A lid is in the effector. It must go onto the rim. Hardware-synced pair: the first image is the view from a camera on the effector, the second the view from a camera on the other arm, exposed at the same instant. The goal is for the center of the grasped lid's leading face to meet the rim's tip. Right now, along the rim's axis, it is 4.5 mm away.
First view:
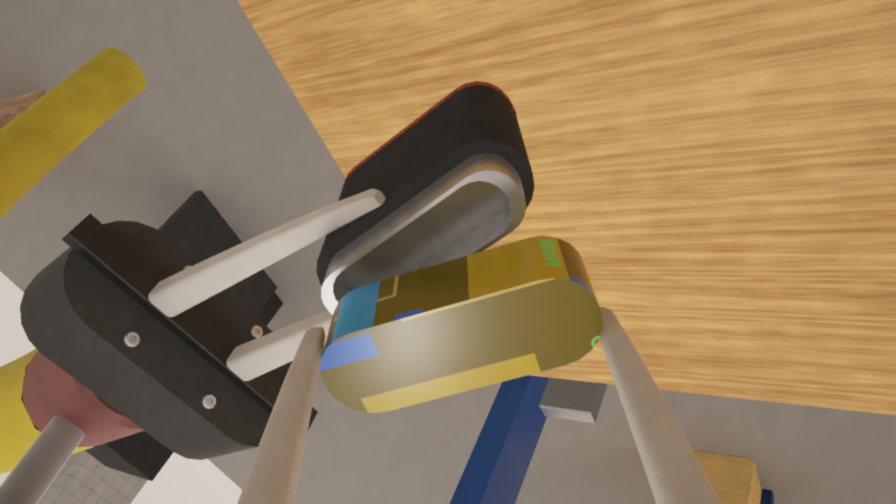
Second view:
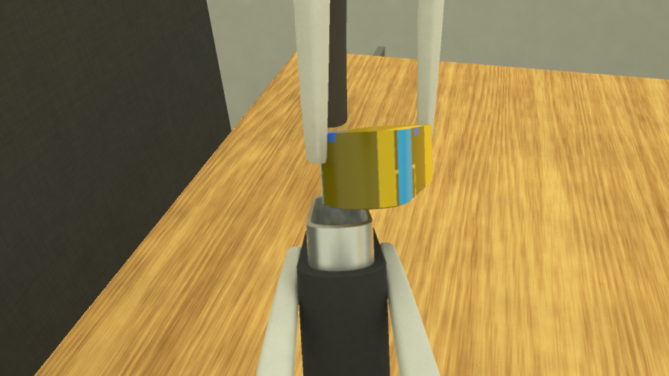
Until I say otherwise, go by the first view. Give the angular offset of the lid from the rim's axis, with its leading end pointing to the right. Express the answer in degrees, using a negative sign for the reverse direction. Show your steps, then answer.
Leading end at (457,301)
10 mm back along its center line: (458,325)
If it were straight, that would be at (458,325)
The difference has a component of 0.0 px to the left
At about 4.37 px/mm, that's 0.0 / 4.37 = 0.0 mm
Its tail end leans asin(0.0 / 10) = 0° that way
Final answer: 0

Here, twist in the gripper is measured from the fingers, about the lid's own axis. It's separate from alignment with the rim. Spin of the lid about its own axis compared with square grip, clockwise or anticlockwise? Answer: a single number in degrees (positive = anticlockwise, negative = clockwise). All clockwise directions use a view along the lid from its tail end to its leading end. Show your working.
Across its leading end, its midline runs from (338,335) to (584,265)
Square in the fingers, that would run from (329,308) to (587,294)
So it's rolled about 15° anticlockwise
Final answer: 15

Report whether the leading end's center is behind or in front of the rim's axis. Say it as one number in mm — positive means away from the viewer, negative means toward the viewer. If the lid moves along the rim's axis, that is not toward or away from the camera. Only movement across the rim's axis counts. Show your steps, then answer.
The first view: leading end at (457,301), rim at (420,253)
The second view: leading end at (384,190), rim at (338,207)
Let g be the gap along the axis, d the offset away from the first view's camera, and s the offset to the right in the first view
s ≈ 9.4 mm
In the first view it looks 10.9 mm out along the axis: 0.49 g + 0.87 d - 0.05 s = 10.9
In the second view it looks 4.5 mm out along the axis: 0.98 g - 0.11 d + 0.14 s = 4.5
Solving: g = 4.4 mm, d = 10.6 mm
Final answer: 10.6

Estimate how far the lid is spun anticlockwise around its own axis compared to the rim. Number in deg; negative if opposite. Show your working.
Across its leading end, its midline runs from (338,335) to (584,265)
Matched to the rim, that would run from (360,364) to (566,231)
So it's rolled about 19° clockwise
Final answer: -19

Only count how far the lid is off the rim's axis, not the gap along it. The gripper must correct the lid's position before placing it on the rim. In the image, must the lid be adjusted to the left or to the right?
To the left

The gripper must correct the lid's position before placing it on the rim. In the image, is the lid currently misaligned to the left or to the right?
To the right

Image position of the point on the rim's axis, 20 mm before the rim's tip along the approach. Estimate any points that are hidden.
(416,298)

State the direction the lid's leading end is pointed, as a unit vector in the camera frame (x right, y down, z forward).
[0.00, -0.49, 0.87]

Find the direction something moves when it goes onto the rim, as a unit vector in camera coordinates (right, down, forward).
[0.00, -0.49, 0.87]

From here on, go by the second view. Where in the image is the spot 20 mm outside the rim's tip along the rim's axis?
(335,142)

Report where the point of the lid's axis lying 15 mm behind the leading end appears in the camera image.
(382,141)

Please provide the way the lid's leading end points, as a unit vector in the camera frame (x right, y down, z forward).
[0.05, 0.99, 0.14]

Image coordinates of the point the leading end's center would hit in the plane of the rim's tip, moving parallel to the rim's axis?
(384,205)

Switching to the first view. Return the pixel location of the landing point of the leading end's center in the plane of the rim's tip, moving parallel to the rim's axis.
(457,291)

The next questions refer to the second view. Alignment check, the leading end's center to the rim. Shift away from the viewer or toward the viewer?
toward

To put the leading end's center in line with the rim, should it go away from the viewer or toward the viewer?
toward
